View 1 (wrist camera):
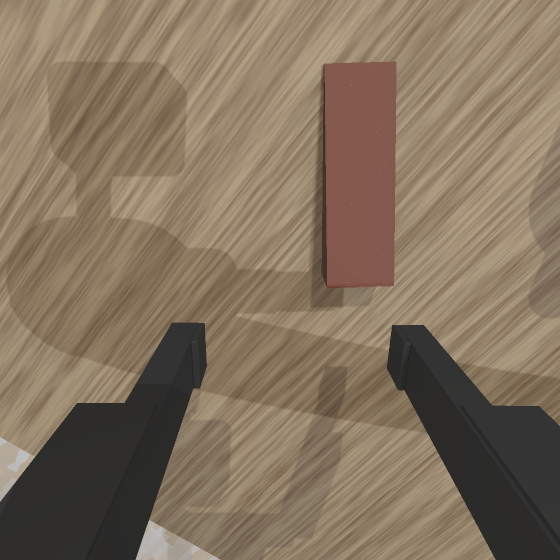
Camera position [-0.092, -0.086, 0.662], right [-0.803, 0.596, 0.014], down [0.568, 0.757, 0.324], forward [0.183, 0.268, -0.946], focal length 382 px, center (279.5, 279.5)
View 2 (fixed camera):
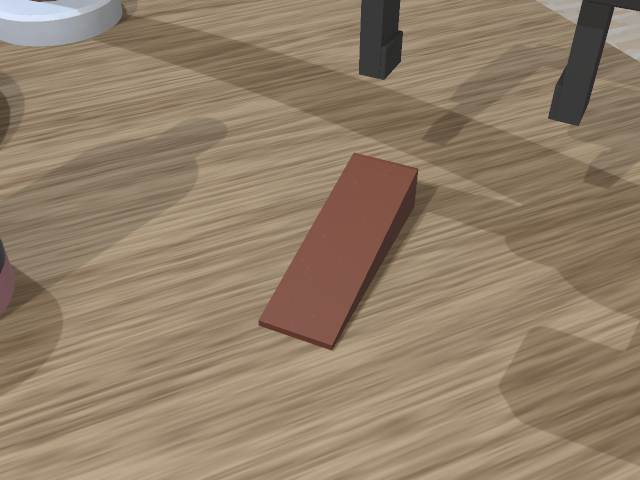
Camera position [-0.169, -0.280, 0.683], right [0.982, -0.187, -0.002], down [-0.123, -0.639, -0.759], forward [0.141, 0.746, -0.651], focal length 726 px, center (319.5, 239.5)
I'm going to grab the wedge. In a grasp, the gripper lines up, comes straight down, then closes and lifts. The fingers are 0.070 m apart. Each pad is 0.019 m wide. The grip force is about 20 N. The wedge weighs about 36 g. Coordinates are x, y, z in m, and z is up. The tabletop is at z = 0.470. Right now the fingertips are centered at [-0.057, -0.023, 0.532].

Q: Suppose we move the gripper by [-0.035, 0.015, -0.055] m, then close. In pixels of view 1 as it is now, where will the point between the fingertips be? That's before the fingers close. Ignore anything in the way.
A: [364, 278]

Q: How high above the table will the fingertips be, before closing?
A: 0.007 m

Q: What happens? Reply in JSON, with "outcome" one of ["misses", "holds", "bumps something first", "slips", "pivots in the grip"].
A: {"outcome": "holds"}

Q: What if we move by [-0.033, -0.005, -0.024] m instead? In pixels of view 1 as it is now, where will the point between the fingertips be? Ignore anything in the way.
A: [350, 267]

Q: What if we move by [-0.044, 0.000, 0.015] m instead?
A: [411, 295]

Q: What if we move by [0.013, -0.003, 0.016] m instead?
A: [265, 383]

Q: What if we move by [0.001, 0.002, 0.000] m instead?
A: [299, 350]

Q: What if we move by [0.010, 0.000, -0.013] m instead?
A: [277, 343]

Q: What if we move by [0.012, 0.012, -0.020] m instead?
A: [289, 356]

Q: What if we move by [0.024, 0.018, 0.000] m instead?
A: [277, 408]
